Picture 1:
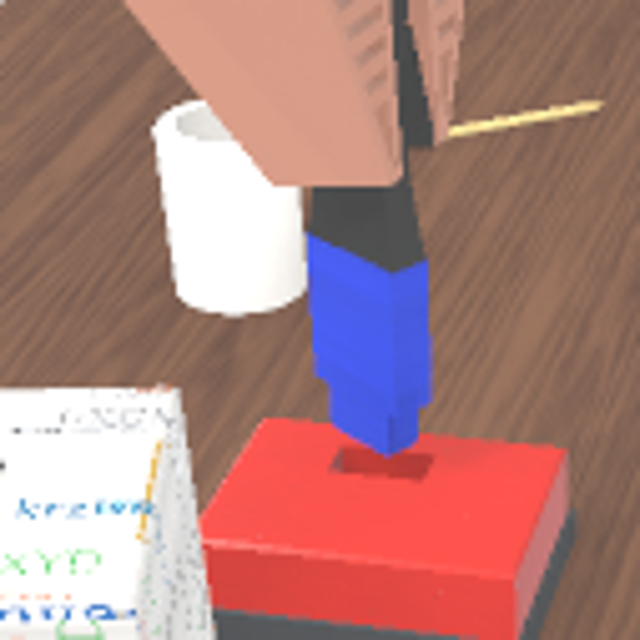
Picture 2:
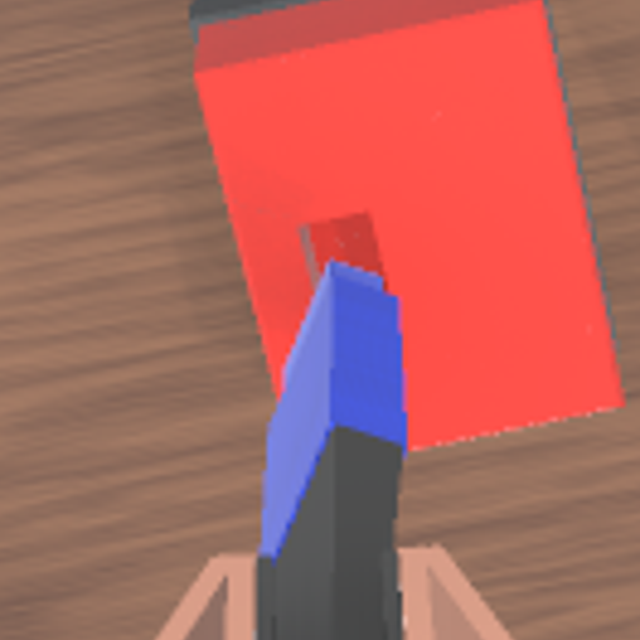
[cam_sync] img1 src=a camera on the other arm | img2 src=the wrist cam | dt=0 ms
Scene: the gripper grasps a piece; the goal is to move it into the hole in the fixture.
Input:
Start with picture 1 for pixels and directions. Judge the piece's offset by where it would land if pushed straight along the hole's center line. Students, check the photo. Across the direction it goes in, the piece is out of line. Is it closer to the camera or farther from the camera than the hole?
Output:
Farther

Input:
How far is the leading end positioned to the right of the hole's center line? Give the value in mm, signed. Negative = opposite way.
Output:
-1

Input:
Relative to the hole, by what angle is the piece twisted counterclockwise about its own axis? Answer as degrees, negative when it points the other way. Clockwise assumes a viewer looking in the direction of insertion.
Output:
-33

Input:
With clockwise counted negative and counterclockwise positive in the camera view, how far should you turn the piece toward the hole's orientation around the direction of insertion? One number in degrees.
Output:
+33°

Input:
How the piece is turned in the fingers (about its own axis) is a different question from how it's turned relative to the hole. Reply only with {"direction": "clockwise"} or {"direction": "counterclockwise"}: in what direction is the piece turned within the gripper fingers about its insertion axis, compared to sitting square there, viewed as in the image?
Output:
{"direction": "clockwise"}

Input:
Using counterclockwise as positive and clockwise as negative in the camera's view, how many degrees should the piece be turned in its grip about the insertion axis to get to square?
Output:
+22°

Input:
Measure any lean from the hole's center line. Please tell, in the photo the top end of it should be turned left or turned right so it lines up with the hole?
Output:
left
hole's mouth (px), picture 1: (382, 463)
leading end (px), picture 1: (374, 436)
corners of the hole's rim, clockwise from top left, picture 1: (341, 445), (436, 455), (423, 481), (327, 471)
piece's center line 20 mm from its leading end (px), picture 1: (368, 304)
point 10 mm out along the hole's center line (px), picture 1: (377, 399)
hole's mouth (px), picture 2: (348, 281)
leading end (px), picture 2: (333, 315)
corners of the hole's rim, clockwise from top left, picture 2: (297, 226), (369, 210), (399, 334), (327, 349)
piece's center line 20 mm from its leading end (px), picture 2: (332, 453)
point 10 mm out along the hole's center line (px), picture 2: (350, 344)
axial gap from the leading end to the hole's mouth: 3 mm
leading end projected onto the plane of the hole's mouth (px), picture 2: (333, 297)
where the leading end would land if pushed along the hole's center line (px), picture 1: (376, 455)
